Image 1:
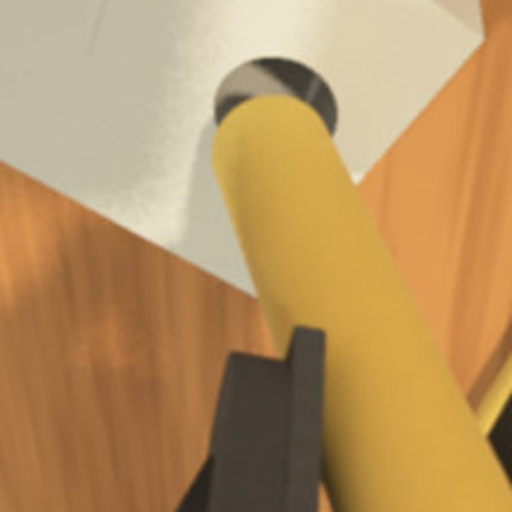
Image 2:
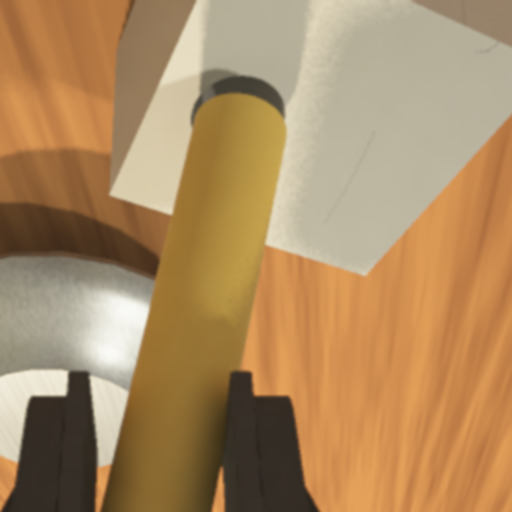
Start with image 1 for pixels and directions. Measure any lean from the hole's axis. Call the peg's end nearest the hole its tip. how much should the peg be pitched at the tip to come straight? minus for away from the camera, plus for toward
+9.3°
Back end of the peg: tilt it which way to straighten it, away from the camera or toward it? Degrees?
Away from the camera, 9.3°
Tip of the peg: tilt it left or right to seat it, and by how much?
Right by 13.1°
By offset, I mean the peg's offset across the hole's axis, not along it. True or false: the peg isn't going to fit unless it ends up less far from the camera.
True
